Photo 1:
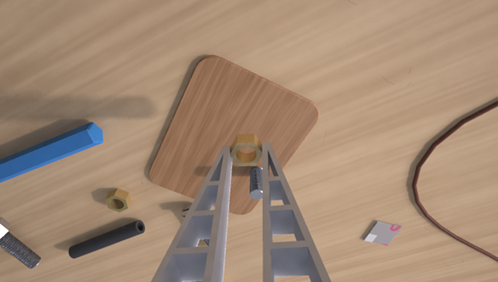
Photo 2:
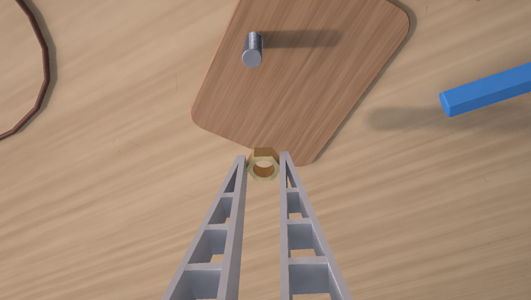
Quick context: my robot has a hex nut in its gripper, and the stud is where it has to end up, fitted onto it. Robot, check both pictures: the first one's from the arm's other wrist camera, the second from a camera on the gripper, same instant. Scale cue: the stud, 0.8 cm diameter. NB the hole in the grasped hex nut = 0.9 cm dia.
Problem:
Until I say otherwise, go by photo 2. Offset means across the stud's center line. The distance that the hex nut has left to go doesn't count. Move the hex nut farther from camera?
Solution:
No
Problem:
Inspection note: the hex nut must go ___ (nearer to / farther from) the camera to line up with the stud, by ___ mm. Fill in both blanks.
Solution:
Nearer to, 40.0 mm
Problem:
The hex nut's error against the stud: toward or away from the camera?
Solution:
Away
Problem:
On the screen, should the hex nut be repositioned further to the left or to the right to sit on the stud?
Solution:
It should be repositioned further to the left.
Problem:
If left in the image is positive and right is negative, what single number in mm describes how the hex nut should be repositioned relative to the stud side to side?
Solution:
+7.8 mm
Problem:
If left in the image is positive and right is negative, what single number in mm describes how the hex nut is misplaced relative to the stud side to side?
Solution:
-7.8 mm
